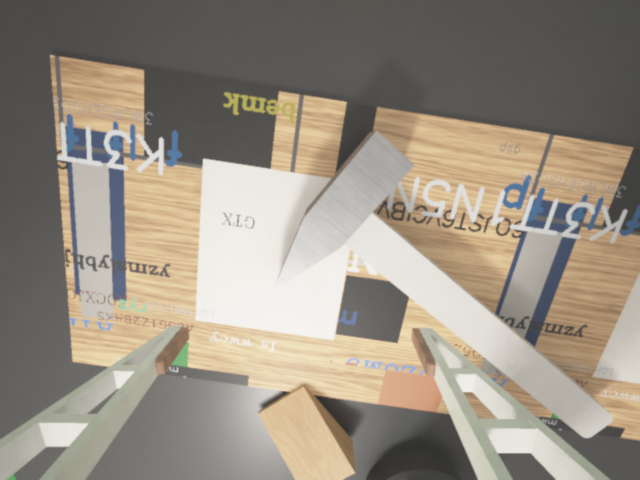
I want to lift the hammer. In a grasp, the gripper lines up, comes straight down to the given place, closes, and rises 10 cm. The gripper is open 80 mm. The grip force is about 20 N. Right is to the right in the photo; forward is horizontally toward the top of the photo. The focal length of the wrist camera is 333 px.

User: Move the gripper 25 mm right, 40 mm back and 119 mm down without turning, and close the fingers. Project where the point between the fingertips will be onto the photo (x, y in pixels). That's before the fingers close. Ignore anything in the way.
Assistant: (346, 292)

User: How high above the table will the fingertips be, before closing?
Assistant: 5 mm

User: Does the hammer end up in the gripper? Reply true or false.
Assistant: false

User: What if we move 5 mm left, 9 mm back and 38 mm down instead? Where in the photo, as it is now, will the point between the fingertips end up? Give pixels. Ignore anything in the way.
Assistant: (295, 305)

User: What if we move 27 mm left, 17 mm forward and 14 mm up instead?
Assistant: (208, 308)

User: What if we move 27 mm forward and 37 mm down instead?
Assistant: (305, 233)

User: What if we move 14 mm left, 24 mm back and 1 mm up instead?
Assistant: (263, 391)
